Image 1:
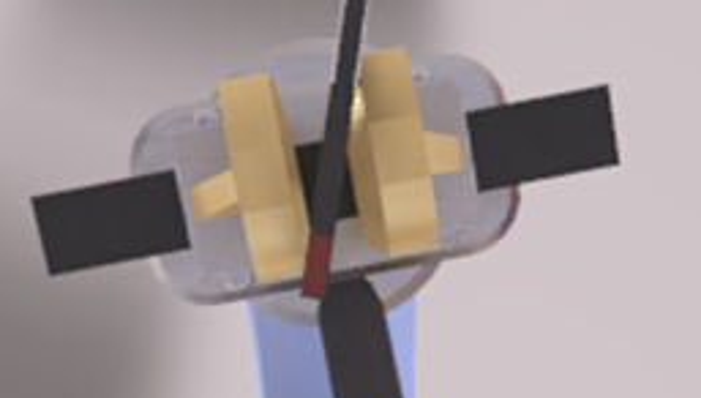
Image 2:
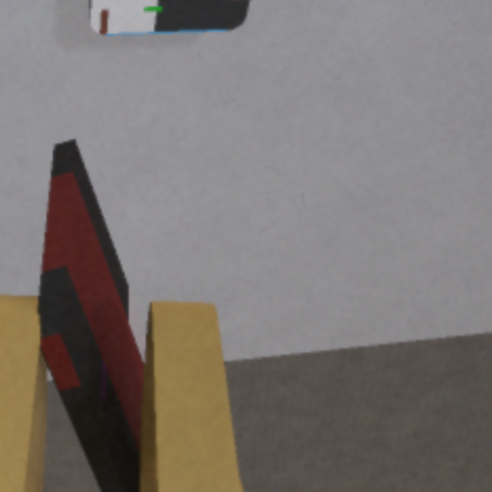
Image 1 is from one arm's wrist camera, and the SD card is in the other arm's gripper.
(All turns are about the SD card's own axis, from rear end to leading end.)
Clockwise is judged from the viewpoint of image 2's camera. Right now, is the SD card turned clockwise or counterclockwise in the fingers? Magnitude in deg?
counterclockwise, 20°
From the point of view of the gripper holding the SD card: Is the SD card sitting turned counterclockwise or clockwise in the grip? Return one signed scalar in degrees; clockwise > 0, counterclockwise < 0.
-20
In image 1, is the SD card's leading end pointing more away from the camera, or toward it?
toward
